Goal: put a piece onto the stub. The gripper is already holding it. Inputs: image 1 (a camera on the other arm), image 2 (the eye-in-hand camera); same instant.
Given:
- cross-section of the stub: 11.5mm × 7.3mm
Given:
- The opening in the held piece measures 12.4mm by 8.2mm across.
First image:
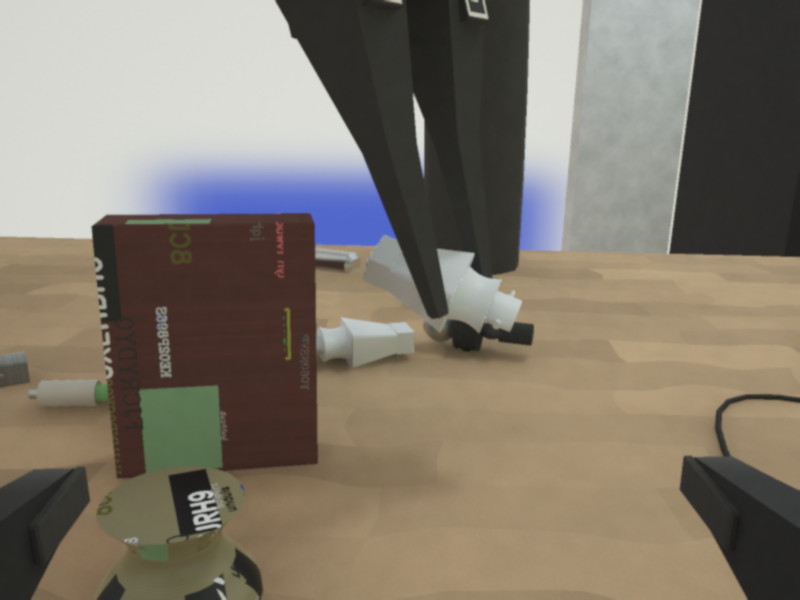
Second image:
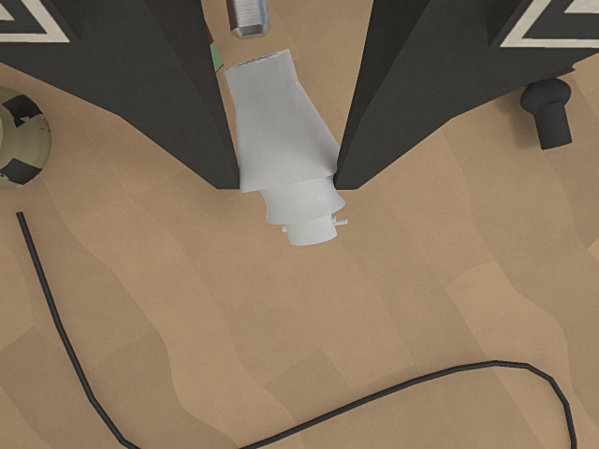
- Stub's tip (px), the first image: (356, 264)
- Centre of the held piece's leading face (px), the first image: (373, 257)
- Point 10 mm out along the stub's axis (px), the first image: (380, 267)
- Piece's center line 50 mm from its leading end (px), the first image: (500, 309)
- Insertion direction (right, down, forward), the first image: [-0.91, -0.13, 0.39]
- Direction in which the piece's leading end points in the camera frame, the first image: [-0.91, -0.38, 0.14]
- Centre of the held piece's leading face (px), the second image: (256, 59)
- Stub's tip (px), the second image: (252, 36)
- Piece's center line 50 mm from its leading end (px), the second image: (308, 221)
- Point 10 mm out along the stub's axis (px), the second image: (258, 73)
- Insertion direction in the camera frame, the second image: [-0.15, -0.99, -0.08]
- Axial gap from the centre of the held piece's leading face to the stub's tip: 7.1 mm
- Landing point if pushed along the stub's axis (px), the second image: (252, 32)
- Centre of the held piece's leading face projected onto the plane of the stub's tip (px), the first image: (356, 255)
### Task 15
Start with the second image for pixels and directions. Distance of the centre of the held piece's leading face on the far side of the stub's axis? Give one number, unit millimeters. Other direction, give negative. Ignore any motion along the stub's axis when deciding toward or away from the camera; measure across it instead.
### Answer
-3.2
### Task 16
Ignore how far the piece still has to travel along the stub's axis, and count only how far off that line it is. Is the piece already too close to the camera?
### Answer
Yes
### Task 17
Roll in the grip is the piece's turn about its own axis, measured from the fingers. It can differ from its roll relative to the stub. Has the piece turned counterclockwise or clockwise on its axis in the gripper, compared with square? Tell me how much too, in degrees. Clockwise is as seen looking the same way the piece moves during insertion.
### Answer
Counterclockwise, 16°
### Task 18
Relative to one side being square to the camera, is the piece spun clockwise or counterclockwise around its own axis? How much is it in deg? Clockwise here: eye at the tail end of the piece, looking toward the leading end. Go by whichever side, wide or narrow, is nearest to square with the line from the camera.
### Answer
Counterclockwise, 21°
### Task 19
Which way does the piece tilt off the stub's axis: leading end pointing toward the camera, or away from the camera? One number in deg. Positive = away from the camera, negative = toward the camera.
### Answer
-18
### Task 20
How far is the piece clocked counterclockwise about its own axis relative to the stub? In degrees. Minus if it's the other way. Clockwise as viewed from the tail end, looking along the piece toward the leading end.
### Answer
+22
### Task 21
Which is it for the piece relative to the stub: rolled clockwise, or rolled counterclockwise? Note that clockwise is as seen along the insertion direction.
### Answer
Counterclockwise
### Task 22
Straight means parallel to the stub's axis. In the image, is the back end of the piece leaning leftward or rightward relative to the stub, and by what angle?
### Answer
Rightward, 9°
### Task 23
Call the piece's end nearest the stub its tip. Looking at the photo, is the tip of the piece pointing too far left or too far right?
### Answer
It's pointing too far left.
